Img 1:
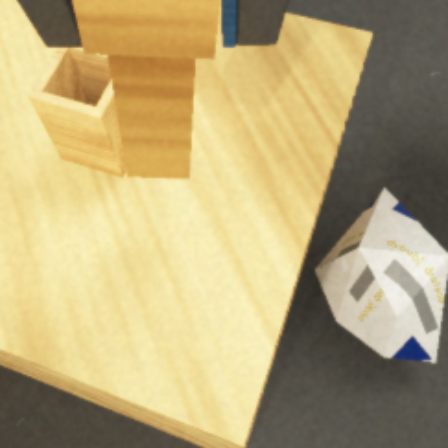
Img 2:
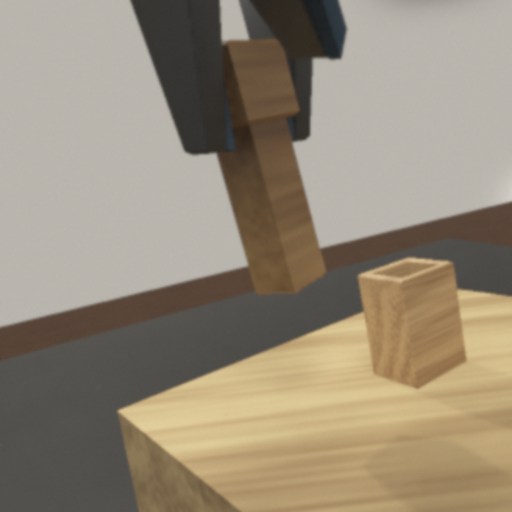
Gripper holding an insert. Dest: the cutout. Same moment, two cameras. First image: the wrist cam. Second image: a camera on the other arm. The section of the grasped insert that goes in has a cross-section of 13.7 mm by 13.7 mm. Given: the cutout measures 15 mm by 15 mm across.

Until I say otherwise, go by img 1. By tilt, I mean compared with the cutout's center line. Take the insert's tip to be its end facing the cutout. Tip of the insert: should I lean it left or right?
Right.
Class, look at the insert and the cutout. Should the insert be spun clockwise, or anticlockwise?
clockwise
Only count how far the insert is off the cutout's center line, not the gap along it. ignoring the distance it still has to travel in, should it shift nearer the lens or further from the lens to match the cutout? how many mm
further from the lens, 29.7 mm
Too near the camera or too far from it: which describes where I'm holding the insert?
Too near the camera.
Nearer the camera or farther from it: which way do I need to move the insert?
Farther from it.
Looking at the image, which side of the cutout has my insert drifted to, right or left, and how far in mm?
Right, 12.4 mm
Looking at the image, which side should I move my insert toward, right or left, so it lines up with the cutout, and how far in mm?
Left, 12.4 mm
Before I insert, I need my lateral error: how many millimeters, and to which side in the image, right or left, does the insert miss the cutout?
12.4 mm, right
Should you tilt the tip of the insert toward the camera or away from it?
toward
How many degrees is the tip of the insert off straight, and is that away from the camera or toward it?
3°, away from the camera
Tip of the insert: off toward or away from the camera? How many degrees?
Away, 3°
